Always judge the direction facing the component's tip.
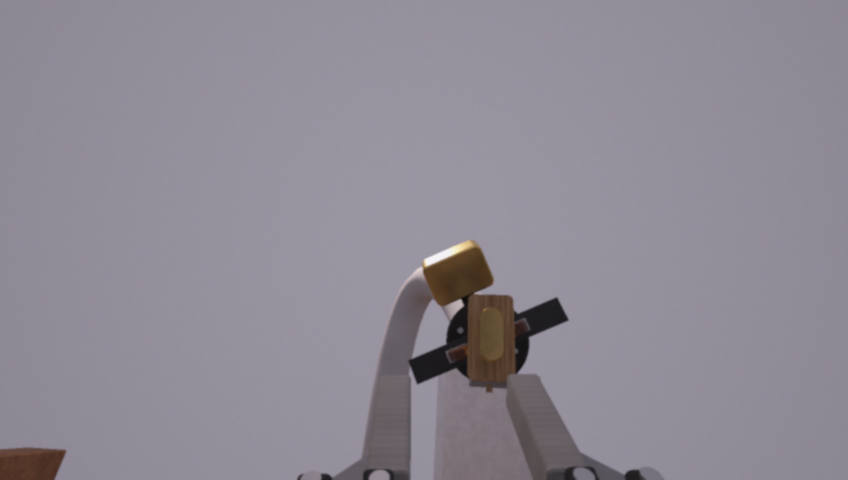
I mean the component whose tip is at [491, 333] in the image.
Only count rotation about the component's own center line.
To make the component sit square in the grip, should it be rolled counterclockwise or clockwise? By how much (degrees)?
24° counterclockwise
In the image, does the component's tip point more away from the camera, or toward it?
Toward
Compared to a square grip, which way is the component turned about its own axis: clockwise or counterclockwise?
Clockwise
